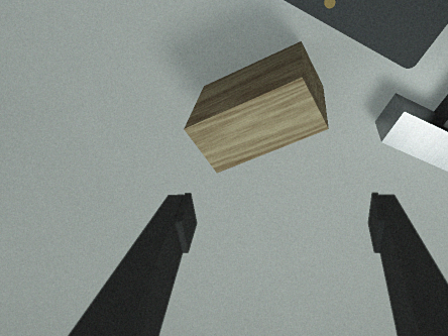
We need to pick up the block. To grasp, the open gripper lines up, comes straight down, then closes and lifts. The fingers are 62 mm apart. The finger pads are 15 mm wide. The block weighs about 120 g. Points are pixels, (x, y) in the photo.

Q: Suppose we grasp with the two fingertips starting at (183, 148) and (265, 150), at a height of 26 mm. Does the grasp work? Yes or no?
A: No
